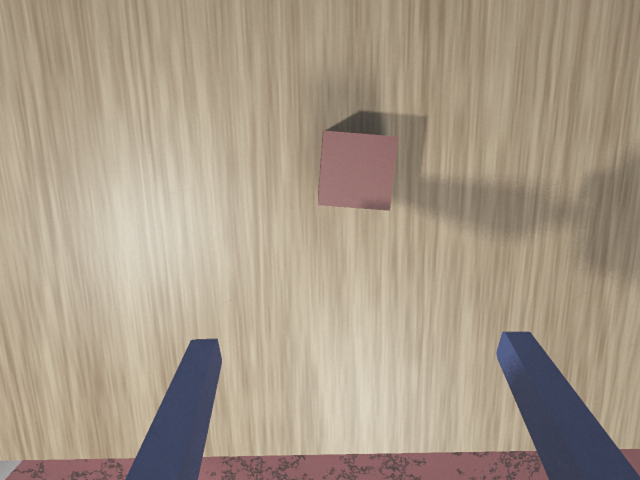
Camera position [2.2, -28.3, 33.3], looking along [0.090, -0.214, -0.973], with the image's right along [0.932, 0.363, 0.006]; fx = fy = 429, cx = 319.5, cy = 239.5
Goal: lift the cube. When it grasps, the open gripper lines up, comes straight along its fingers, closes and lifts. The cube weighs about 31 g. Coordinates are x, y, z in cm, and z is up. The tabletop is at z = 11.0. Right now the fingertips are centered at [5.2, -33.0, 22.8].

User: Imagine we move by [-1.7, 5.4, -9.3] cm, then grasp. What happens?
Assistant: It's held firmly, and lifts cleanly.

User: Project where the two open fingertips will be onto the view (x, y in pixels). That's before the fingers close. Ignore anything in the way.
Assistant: [266, 134] and [434, 130]
